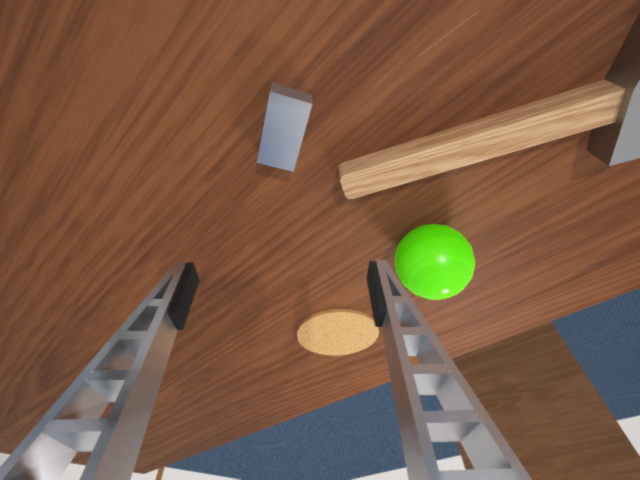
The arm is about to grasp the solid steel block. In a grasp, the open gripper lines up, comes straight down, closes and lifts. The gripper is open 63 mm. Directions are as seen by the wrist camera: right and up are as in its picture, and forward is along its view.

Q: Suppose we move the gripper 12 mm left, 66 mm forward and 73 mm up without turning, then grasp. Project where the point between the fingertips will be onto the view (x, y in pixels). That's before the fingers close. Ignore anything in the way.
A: (275, 133)

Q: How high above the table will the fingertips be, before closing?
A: 8 mm

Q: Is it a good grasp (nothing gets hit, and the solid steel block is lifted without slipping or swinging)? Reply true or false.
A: true

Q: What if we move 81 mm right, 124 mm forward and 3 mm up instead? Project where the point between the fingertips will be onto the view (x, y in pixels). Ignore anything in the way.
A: (408, 250)

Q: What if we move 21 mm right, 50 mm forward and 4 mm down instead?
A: (333, 267)
